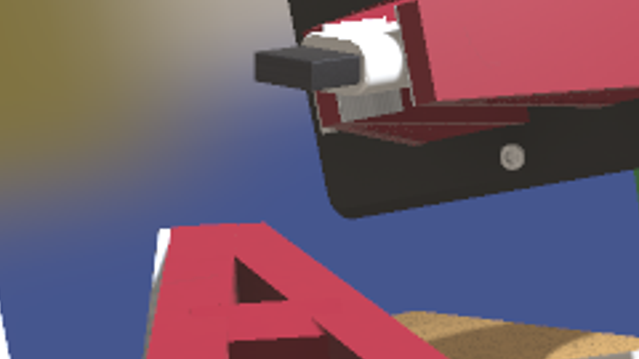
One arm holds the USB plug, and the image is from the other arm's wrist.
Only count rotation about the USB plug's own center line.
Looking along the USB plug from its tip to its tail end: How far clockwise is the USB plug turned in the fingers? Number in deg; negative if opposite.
18
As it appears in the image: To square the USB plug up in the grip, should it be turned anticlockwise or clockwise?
anticlockwise
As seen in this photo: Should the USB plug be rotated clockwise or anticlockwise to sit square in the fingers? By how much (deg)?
18 degrees anticlockwise
